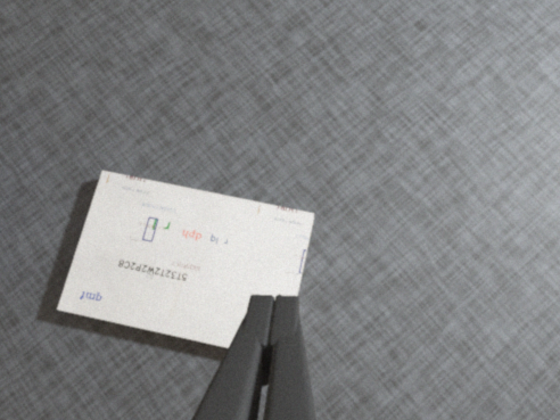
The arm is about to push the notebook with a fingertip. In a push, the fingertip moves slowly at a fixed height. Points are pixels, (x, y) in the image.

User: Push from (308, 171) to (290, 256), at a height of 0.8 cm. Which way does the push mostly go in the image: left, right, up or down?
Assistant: down

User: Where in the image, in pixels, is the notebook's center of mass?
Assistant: (190, 261)

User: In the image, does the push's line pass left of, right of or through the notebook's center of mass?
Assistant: Right of it

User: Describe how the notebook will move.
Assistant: It slides, and turns clockwise by about 20° (seen from above).
